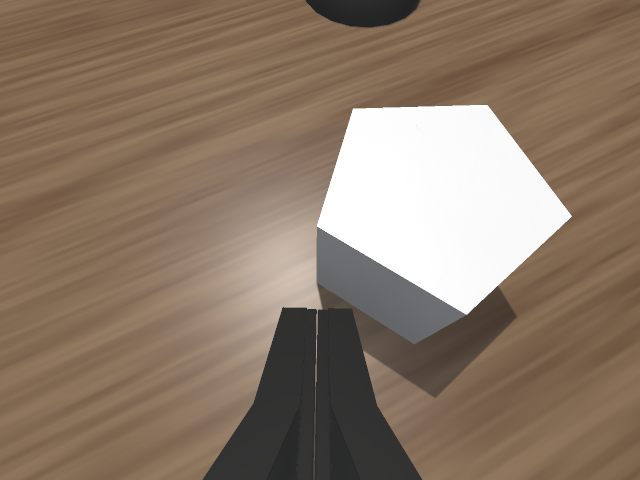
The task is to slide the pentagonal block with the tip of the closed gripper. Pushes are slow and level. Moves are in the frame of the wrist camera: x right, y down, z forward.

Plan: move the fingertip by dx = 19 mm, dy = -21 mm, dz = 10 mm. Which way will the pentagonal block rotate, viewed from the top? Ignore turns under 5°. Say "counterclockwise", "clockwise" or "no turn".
no turn

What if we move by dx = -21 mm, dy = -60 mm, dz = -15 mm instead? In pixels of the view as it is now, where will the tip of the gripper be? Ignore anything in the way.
(199, 43)
